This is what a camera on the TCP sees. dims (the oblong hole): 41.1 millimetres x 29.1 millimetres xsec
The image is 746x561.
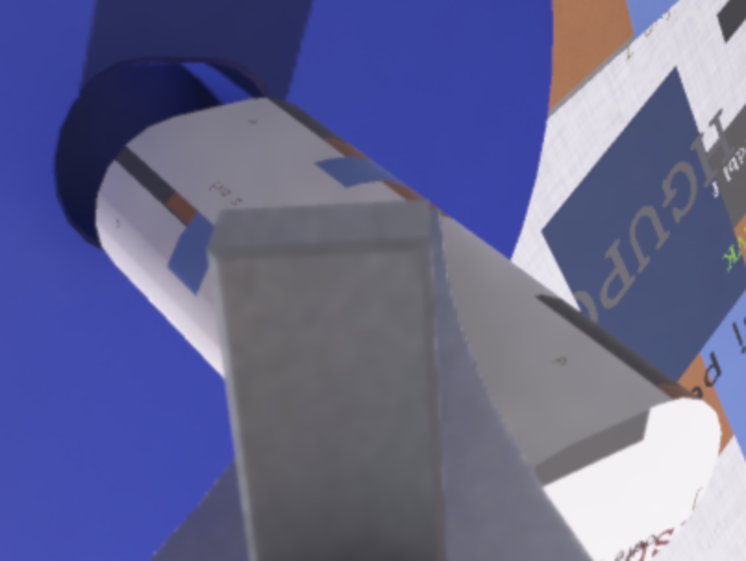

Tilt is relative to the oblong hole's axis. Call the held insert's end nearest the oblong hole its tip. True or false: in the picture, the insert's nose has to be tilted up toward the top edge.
False

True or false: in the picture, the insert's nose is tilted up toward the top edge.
True

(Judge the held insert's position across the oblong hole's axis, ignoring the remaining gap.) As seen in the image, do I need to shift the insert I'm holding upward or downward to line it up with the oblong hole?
upward

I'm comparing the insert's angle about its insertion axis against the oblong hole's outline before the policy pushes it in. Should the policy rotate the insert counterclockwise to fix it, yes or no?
No.

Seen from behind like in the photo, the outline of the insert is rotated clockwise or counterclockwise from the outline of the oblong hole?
counterclockwise

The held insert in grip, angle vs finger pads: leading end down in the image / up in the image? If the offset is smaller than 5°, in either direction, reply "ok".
up
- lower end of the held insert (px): x=214, y=189
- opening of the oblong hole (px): x=176, y=157
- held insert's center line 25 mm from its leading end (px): x=303, y=266
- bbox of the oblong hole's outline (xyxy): [60, 63, 278, 249]
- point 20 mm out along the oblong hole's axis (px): x=252, y=184
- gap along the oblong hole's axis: 12 mm
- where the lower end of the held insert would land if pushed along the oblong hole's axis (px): x=170, y=172
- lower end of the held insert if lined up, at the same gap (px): x=220, y=173
